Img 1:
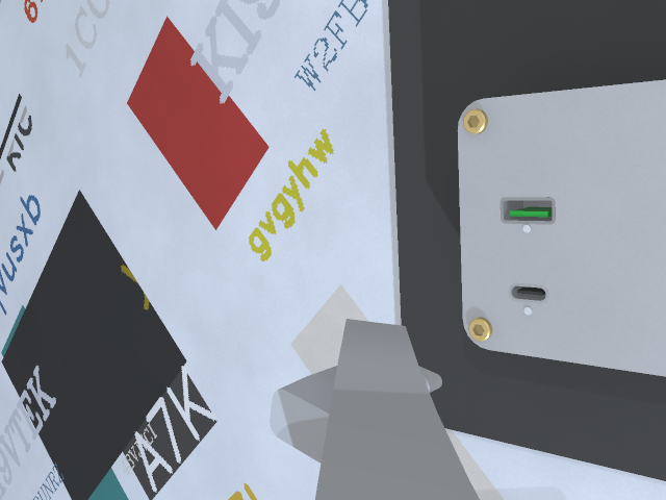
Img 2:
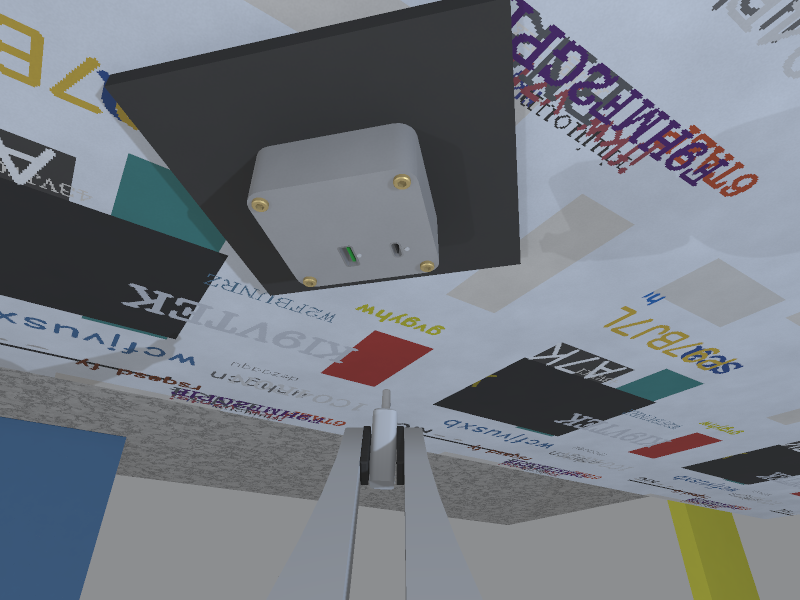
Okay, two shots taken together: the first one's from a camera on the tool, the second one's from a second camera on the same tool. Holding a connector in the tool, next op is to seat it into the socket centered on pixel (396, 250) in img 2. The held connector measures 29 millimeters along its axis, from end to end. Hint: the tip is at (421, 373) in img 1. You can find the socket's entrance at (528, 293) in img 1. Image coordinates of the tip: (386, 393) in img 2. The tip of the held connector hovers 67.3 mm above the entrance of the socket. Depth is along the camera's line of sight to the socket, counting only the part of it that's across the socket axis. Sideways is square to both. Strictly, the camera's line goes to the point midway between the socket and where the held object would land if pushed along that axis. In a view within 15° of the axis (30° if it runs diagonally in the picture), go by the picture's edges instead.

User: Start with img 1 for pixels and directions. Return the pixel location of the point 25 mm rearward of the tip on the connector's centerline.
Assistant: (319, 418)

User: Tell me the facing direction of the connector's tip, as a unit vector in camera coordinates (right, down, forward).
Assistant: [0.64, -0.10, 0.76]

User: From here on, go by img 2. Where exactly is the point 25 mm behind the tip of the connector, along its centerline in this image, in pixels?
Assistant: (382, 472)

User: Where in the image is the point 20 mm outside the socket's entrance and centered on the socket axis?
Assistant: (396, 290)

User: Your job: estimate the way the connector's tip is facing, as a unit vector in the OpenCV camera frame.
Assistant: [0.04, -0.85, 0.53]

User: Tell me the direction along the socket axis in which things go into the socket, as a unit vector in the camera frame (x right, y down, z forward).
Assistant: [0.00, -0.84, 0.54]

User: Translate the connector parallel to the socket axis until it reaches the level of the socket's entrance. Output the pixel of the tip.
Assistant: (389, 233)

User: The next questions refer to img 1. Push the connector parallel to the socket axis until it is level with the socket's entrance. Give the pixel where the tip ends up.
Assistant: (572, 295)

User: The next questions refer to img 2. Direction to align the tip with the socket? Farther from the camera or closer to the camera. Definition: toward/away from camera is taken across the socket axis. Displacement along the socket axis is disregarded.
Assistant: farther

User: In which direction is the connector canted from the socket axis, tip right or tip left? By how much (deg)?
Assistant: right, 2°

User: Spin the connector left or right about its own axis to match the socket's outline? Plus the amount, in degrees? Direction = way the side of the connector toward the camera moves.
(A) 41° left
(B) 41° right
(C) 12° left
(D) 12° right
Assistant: C

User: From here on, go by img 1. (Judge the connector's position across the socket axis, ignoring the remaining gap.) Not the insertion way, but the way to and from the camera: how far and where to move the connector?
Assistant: 10 mm farther from the camera

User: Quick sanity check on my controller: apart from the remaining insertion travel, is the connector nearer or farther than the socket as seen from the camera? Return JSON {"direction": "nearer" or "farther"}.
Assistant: {"direction": "nearer"}

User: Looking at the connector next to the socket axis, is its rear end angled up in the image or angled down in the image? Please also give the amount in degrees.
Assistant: up, 2°

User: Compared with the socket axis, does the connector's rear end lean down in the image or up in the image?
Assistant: up
